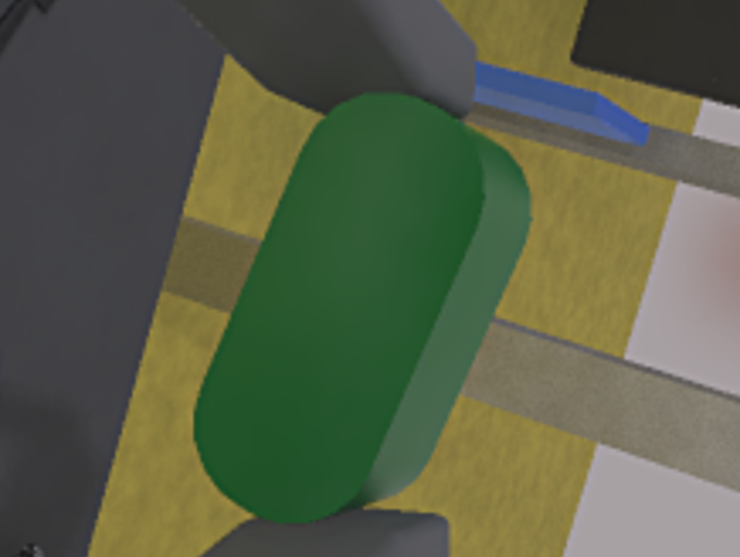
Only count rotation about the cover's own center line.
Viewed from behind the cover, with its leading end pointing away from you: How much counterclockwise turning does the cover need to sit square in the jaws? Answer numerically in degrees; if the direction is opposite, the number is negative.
21
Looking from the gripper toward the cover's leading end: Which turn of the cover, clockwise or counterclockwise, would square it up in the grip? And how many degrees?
21° counterclockwise
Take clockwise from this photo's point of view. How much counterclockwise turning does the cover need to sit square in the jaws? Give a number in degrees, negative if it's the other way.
21
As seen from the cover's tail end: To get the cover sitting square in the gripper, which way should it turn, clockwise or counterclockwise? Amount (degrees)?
21° counterclockwise
